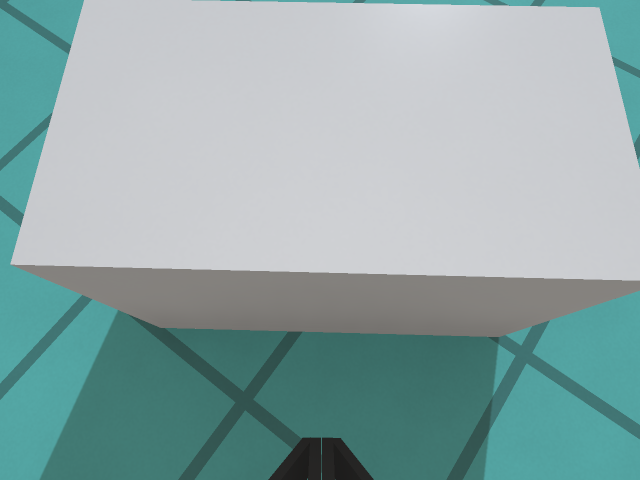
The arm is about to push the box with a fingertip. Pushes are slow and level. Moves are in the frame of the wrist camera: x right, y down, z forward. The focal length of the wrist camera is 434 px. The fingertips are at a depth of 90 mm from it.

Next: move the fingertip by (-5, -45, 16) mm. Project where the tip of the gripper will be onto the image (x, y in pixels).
(302, 237)

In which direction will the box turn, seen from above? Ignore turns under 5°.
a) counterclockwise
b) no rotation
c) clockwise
c
